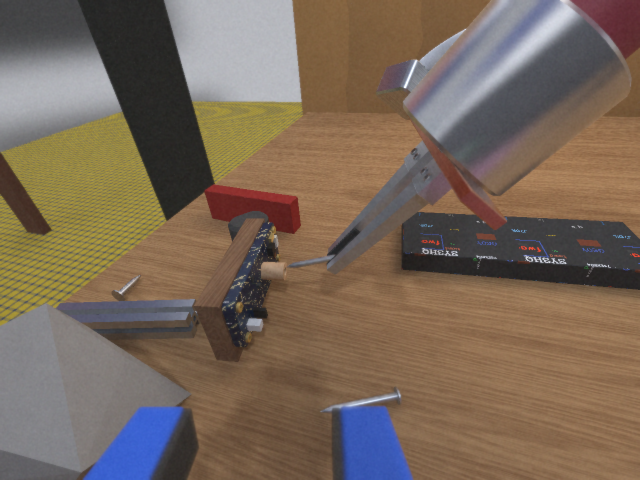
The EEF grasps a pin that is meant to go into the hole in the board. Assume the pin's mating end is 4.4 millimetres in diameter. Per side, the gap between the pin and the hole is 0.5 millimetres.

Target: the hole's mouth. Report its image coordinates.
(285, 271)
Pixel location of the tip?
(286, 266)
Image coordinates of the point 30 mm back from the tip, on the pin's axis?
(323, 259)
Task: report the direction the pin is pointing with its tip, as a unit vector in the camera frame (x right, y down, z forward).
[-0.89, 0.20, 0.41]
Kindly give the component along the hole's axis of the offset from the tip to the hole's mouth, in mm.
1 mm
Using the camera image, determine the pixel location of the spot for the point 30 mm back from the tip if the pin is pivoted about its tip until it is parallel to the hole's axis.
(326, 268)
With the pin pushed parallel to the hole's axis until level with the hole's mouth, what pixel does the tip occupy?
(284, 266)
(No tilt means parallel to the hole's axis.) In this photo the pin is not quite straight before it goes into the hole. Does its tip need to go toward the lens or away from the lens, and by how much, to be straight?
Toward the lens, 17°
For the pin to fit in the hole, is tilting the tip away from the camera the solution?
No
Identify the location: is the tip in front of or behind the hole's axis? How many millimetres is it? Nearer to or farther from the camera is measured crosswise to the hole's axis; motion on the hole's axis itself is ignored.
Can't tell exactly from this view: somewhere between 6 mm in front and 7 mm behind. A closer look or another angle would help.
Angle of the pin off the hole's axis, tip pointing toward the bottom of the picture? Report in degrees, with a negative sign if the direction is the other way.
11
